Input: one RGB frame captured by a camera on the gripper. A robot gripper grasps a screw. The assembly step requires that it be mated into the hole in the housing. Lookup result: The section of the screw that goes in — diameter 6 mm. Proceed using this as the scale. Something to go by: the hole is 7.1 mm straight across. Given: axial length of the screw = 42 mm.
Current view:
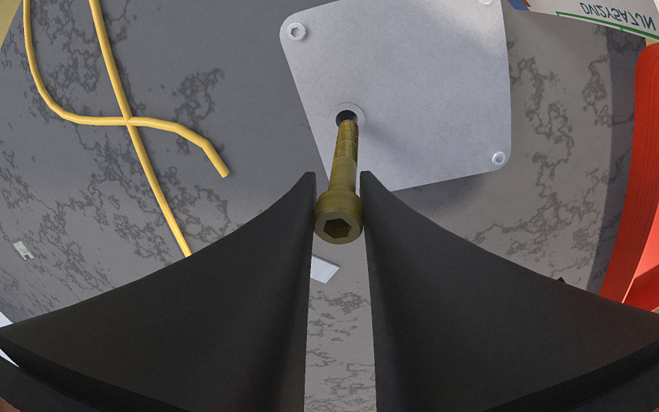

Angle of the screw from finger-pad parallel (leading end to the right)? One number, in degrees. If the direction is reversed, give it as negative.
5.0
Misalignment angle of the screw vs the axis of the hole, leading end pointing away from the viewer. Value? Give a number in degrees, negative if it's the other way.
-2.4
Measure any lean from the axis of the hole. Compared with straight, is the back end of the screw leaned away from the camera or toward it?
Away from the camera
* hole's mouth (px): (346, 120)
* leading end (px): (348, 128)
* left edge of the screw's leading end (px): (338, 128)
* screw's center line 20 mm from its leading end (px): (344, 163)
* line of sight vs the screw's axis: 24.7 degrees
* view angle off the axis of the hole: 20.8 degrees
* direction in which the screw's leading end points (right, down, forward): [0.10, -0.63, 0.77]
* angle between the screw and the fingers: 6.9 degrees
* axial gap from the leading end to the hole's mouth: 7.3 mm
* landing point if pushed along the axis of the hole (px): (348, 119)
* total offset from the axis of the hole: 0.7 mm
